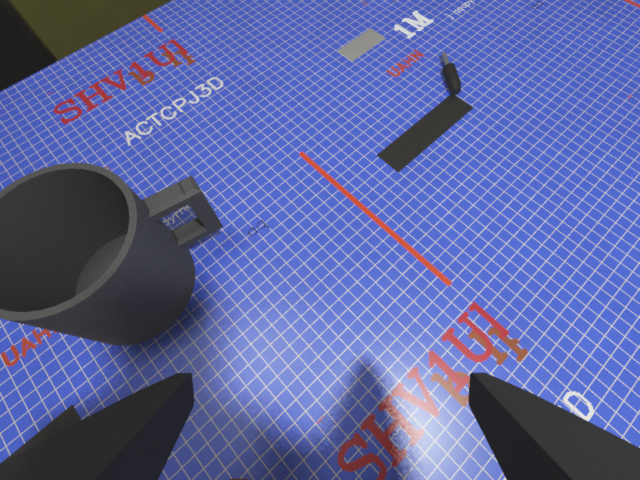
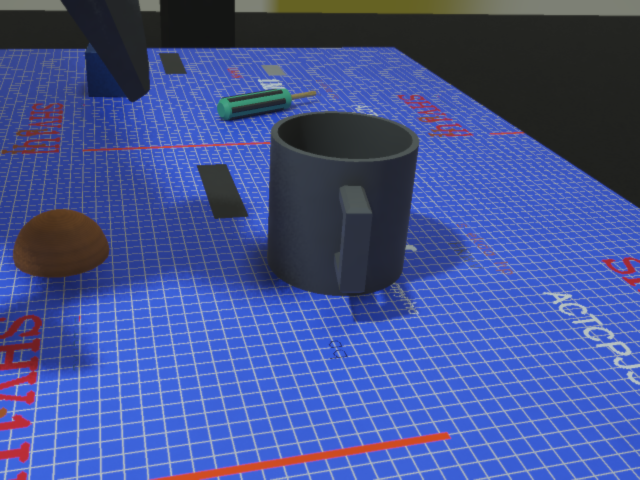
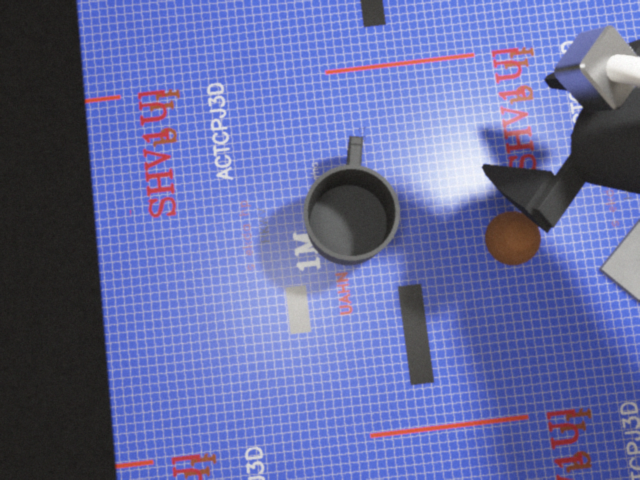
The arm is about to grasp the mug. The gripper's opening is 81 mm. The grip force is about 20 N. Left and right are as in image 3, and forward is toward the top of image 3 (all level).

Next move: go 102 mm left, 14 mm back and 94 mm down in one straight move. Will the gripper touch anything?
Yes
